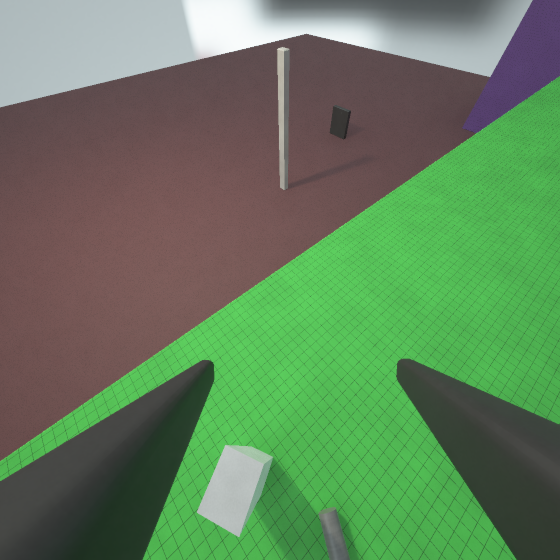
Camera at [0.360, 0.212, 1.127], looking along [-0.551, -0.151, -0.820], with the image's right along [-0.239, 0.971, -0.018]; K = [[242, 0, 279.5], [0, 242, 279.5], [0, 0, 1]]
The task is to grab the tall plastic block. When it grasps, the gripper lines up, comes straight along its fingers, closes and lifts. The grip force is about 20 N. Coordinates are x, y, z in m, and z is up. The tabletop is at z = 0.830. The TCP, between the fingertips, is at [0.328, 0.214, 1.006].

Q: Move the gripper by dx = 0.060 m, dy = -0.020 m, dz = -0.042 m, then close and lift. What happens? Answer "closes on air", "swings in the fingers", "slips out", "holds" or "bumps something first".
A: slips out

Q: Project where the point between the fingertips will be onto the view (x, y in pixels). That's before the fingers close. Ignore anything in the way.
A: [238, 503]

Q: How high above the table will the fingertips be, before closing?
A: 0.133 m

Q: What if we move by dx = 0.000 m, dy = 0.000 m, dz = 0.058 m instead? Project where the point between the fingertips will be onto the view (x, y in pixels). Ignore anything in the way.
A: [318, 317]

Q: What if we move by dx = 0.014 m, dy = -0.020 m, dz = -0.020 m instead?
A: [260, 397]

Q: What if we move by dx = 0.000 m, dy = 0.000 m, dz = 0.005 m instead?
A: [305, 367]

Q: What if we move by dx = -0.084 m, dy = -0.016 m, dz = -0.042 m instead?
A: [300, 277]
